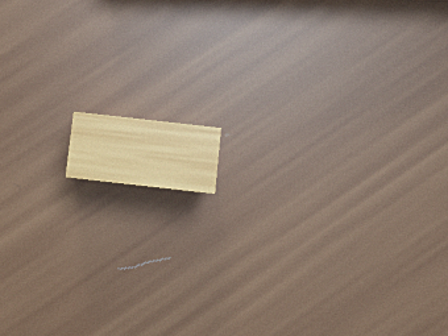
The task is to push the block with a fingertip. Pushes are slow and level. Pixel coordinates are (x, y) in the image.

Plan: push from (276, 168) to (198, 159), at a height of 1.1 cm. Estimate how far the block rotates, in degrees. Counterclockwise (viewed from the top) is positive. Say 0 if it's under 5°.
0
